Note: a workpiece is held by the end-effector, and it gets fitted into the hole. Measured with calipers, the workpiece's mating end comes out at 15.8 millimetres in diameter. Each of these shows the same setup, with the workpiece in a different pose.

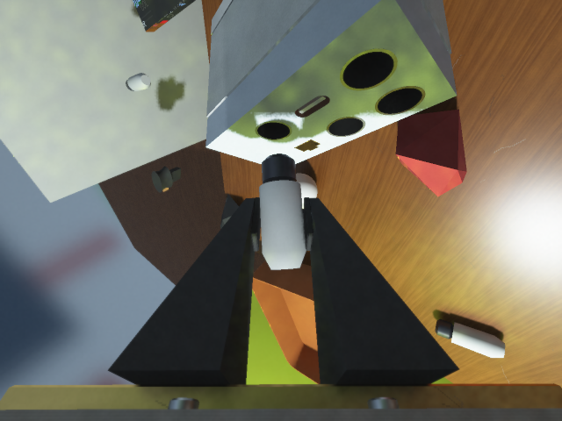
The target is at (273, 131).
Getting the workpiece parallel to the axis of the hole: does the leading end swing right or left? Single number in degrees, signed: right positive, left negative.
3
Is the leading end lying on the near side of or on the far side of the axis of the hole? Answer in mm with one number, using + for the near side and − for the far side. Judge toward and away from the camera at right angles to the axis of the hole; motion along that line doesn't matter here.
4.5
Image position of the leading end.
(277, 158)

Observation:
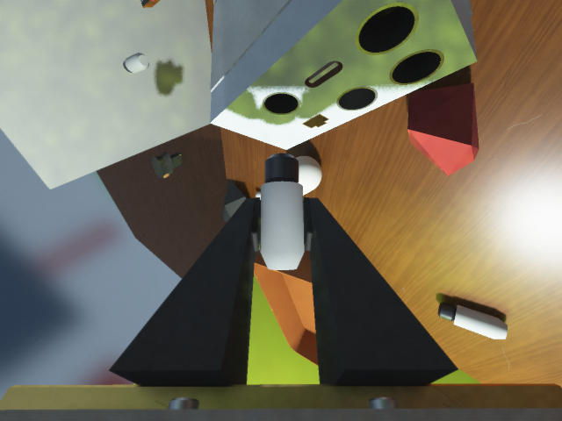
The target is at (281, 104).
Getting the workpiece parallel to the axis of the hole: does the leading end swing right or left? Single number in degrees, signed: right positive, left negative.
0
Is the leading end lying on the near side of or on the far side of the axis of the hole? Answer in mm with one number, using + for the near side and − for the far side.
-0.3
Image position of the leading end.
(281, 157)

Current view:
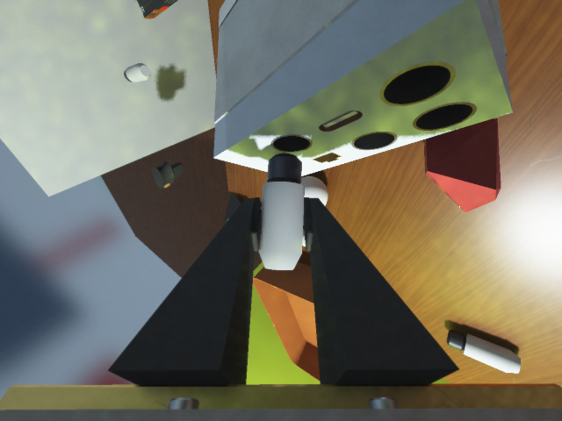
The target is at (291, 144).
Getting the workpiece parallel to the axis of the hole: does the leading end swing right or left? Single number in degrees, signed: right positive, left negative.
-3
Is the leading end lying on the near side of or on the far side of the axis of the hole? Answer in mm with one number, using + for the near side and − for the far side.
-5.3
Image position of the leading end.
(285, 157)

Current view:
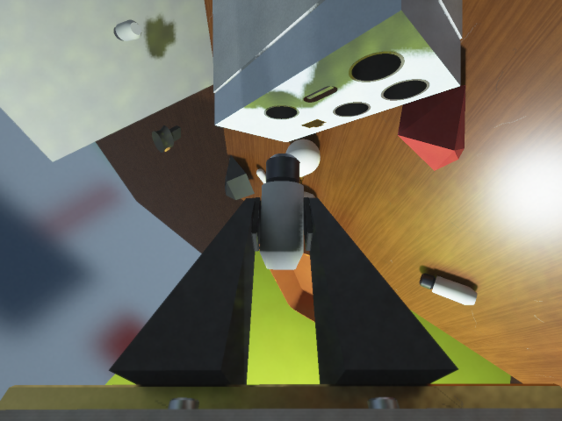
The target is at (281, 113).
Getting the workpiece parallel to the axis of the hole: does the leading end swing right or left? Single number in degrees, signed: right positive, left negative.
-1
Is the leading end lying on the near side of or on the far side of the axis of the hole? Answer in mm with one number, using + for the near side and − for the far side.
12.5
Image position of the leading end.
(283, 158)

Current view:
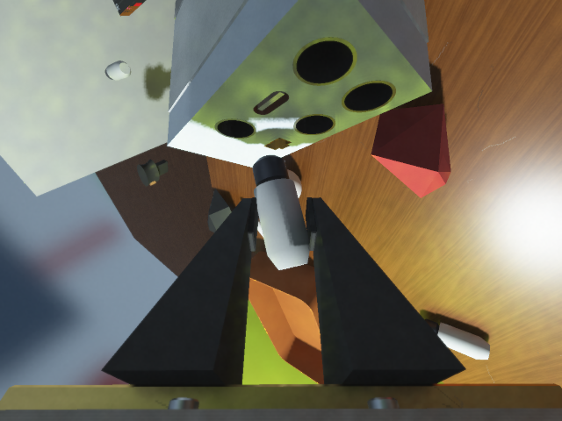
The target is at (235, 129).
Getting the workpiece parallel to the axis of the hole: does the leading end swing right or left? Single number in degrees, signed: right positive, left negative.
12
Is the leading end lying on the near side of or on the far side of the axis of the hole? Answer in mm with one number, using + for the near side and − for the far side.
-4.8
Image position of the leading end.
(267, 160)

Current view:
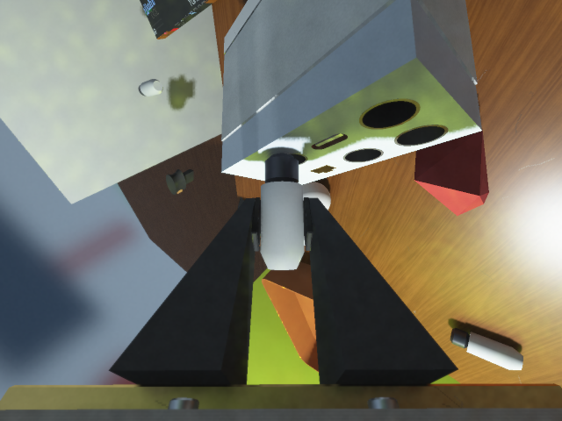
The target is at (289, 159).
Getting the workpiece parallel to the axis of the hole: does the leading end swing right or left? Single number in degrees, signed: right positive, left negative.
0
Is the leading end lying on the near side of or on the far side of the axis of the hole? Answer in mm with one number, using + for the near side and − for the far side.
8.0
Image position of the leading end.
(281, 157)

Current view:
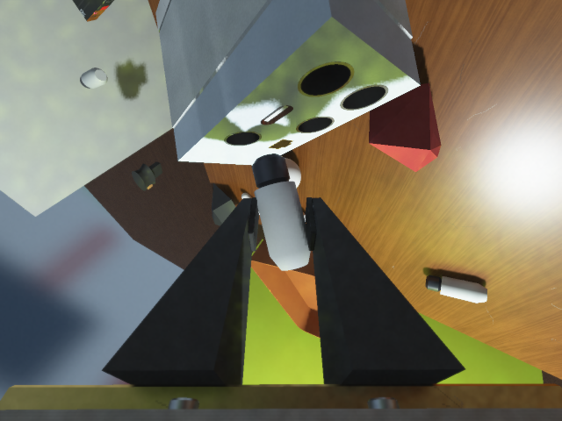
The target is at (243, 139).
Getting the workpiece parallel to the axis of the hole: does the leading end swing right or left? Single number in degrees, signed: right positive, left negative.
5
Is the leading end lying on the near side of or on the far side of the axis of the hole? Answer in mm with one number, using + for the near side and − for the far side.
7.5
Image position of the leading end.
(267, 158)

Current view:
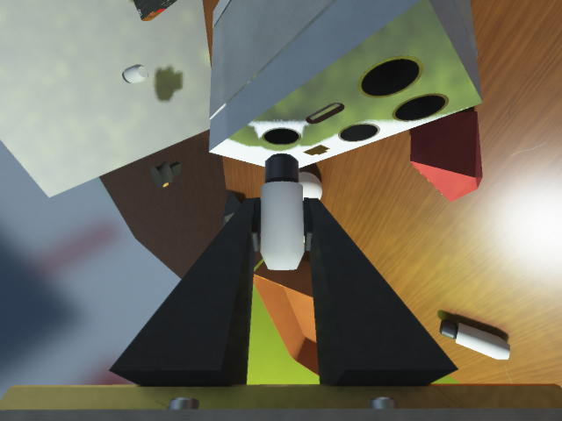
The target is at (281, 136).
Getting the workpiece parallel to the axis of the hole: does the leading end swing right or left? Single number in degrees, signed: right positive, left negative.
0
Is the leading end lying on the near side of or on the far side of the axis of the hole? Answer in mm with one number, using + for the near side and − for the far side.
0.0
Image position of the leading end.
(281, 157)
